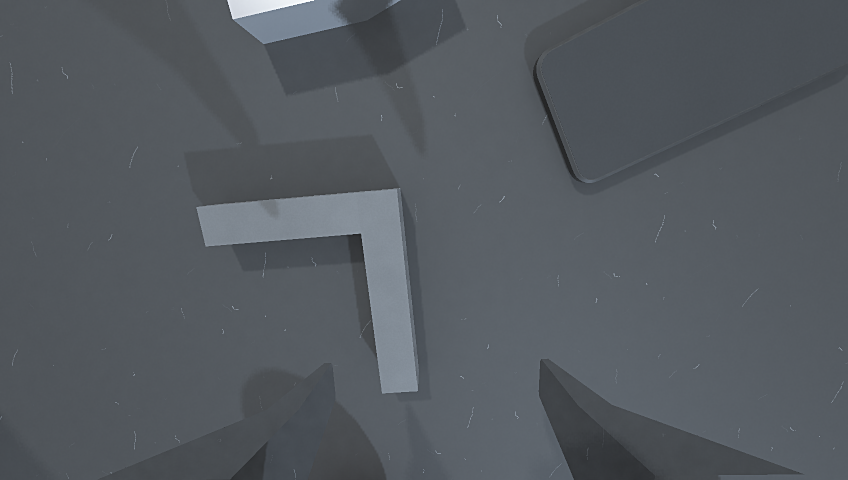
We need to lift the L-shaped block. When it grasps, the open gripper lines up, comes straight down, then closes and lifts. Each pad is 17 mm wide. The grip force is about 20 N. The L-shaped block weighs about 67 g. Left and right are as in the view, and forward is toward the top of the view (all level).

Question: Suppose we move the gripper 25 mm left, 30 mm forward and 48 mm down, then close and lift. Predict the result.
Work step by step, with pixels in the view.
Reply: Open fingertips: (312, 272) and (466, 268)
Their height above the table: 15 mm
Way in: clear.
The fingers overlap it by 3 mm from their tips.
Width at the pads: 21 mm
Once gripped, the pads press on it head-on.
Weight: about 67 g
Center of mass: (348, 262), 22 mm horizontally from the middle of where it's gripped
The pads can hold that.
Answer: It's held firmly, and lifts cleanly.

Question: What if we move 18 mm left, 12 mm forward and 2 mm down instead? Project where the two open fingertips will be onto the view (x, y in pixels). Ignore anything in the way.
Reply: (290, 349) and (495, 345)

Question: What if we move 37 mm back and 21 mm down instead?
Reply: (351, 418) and (518, 415)

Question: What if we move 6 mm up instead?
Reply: (329, 390) and (545, 387)

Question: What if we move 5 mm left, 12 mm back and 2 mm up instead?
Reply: (321, 407) and (524, 404)
